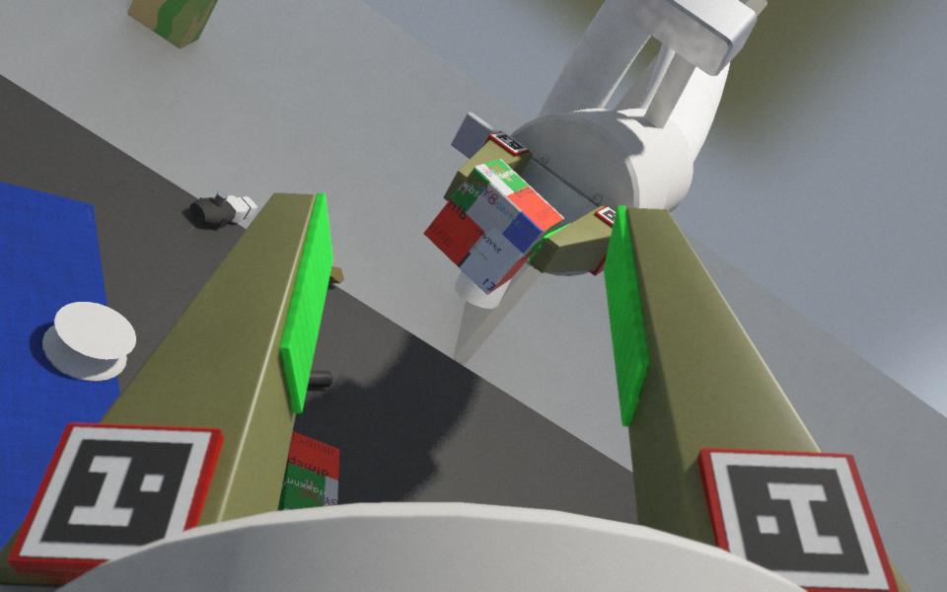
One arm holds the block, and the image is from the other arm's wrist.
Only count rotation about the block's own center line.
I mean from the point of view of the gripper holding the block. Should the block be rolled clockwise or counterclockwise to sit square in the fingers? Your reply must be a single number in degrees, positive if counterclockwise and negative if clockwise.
-8
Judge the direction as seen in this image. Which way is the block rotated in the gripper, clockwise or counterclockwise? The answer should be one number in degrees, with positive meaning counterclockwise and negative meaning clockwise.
-8
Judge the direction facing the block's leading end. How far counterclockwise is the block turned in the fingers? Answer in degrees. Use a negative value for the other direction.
-8
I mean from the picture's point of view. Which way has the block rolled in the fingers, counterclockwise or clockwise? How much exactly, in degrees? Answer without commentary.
clockwise, 8 deg
